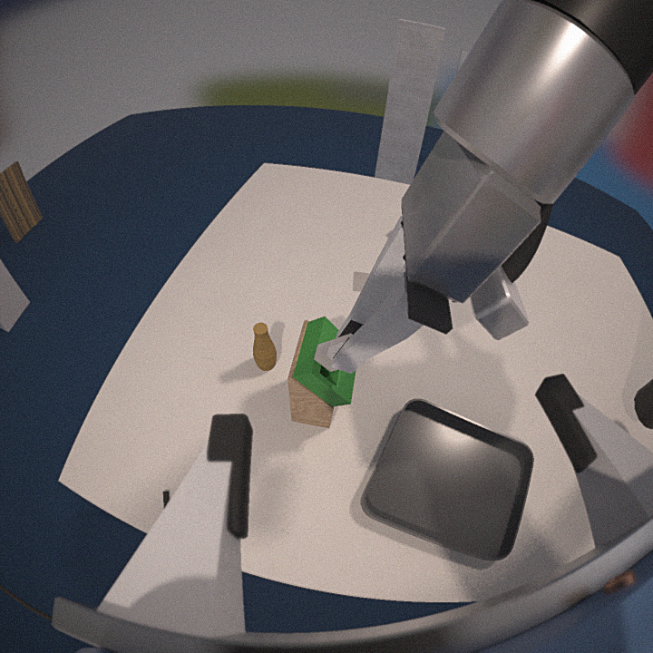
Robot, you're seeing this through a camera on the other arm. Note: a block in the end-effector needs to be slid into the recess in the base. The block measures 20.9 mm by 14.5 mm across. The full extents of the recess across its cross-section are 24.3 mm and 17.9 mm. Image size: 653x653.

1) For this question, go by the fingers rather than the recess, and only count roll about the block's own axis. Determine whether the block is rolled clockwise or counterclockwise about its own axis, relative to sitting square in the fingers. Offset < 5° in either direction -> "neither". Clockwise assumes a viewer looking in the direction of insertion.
neither
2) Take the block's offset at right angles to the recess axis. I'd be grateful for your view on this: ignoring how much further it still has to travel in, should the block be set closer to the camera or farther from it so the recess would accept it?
farther
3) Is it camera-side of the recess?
Yes.
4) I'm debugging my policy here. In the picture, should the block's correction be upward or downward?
Downward
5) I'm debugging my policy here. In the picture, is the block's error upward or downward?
Upward
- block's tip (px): (324, 358)
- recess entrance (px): (331, 370)
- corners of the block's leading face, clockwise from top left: (317, 344), (333, 357), (330, 371), (313, 359)
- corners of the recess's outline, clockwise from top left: (324, 354), (340, 369), (337, 386), (320, 372)
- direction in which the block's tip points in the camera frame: [-0.73, 0.28, 0.62]
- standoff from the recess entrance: 4 mm
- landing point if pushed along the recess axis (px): (320, 359)
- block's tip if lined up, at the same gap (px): (334, 370)
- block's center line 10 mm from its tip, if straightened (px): (333, 355)
